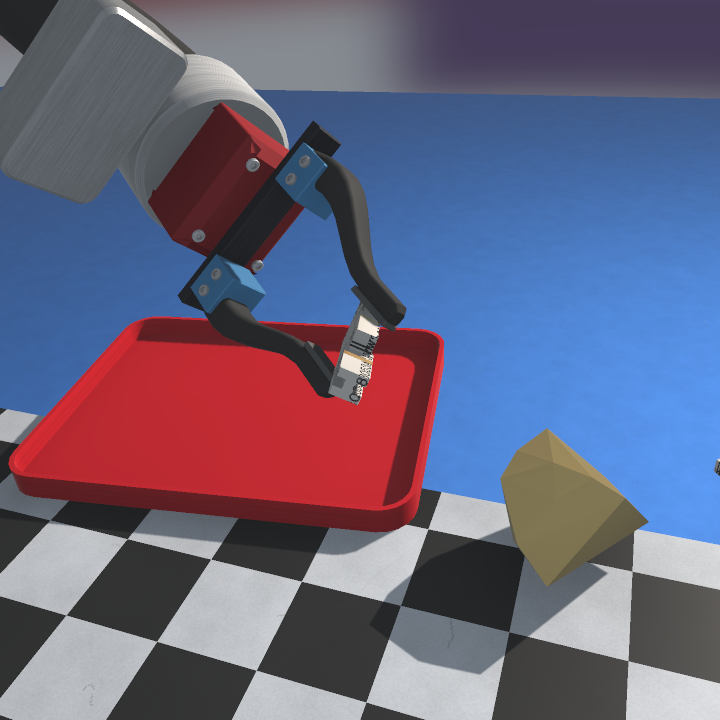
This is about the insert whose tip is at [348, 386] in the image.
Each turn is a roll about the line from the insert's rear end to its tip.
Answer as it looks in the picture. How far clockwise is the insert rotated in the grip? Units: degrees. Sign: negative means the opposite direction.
-17
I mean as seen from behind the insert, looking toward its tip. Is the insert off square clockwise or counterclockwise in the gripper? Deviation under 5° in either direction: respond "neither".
clockwise
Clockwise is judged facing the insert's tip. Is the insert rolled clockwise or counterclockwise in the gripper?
counterclockwise
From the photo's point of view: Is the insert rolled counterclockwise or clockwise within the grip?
counterclockwise
